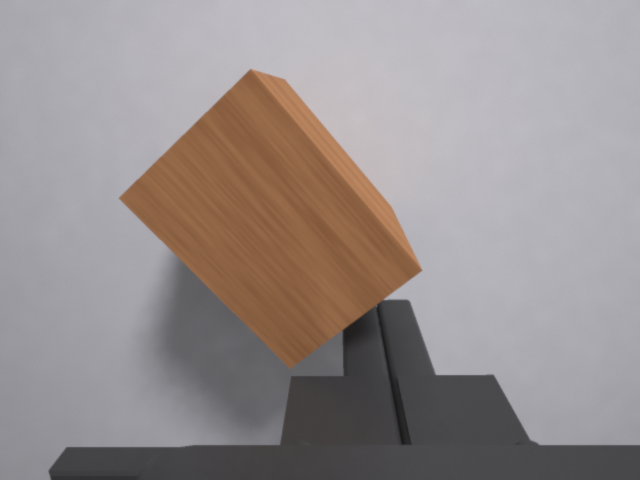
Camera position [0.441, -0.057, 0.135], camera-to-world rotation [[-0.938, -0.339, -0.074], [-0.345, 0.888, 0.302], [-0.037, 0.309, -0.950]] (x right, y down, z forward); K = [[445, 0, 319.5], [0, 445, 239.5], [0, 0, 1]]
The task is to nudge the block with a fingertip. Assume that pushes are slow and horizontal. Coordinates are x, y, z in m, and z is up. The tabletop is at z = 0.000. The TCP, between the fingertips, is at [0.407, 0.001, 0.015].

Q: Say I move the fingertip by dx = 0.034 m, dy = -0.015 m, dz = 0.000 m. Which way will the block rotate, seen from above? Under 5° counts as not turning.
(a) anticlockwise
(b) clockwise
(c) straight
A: b
